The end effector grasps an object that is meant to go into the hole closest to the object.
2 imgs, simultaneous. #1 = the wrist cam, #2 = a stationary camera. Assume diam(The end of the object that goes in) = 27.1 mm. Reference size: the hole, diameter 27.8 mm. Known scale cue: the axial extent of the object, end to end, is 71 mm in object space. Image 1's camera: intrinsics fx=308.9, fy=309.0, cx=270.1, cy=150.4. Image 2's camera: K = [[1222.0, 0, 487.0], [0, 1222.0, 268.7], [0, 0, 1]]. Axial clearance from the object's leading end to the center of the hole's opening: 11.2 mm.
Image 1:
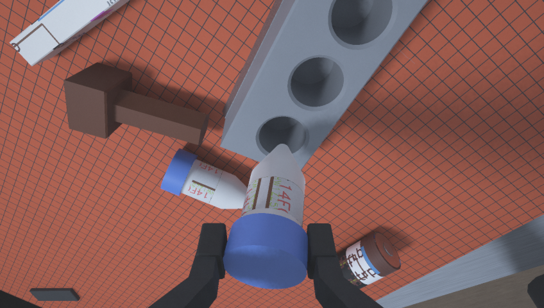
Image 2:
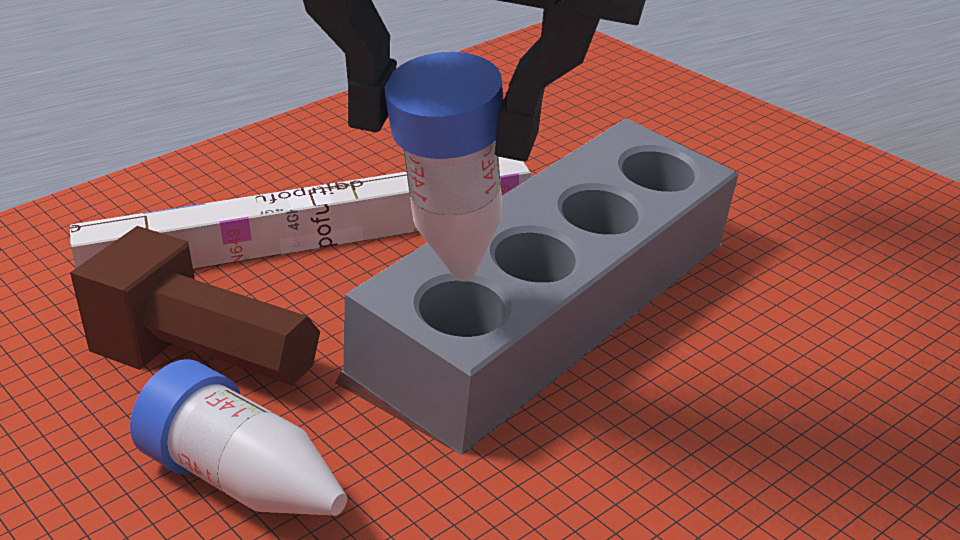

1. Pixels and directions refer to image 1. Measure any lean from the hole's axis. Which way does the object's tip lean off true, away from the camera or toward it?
Toward

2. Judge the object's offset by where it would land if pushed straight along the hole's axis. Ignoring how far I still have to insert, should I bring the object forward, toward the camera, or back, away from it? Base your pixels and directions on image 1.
I should bring it back.

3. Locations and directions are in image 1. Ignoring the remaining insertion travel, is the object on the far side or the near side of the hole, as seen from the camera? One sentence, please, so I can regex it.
It is on the near side.
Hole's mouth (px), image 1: [282, 138]
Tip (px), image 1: [282, 148]
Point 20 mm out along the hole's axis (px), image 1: [284, 160]
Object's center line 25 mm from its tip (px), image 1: [277, 181]
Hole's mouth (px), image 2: [462, 303]
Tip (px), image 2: [464, 274]
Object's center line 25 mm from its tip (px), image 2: [457, 212]
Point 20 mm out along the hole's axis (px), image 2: [467, 254]
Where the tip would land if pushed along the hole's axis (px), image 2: [461, 301]
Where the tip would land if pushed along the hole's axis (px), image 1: [281, 137]

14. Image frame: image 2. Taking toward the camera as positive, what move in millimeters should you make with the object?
1.2 mm

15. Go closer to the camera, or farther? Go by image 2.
Closer.
